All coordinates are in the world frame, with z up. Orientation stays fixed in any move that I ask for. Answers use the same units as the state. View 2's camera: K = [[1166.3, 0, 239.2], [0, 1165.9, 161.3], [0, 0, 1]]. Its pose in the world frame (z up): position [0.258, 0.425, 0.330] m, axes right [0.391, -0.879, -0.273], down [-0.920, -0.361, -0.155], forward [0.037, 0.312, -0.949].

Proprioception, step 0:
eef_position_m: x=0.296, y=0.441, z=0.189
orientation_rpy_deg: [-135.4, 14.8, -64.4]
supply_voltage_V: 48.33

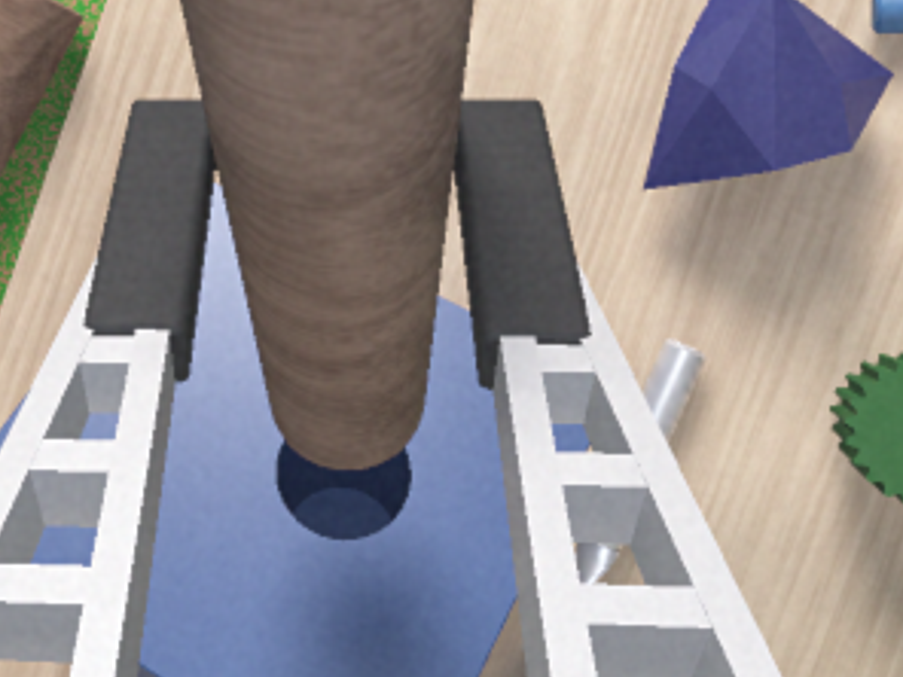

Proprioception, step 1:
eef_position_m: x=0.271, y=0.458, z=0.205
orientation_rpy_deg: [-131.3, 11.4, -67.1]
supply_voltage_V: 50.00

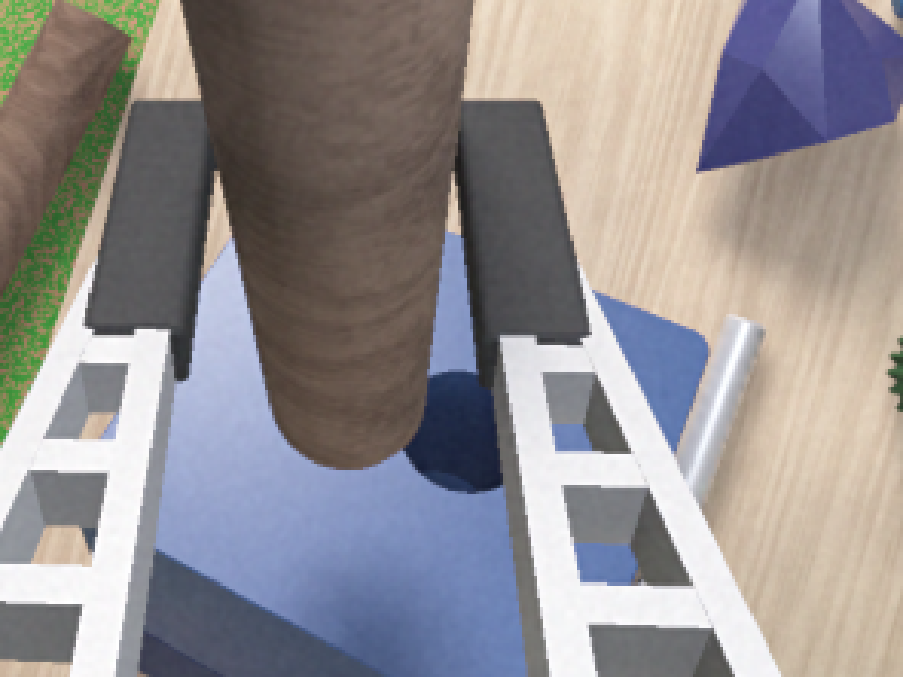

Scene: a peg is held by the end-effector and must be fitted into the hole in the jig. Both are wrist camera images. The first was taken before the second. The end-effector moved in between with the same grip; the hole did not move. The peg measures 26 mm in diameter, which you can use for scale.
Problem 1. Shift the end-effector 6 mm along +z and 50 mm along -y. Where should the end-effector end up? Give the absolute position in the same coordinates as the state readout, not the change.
x=0.271, y=0.408, z=0.211
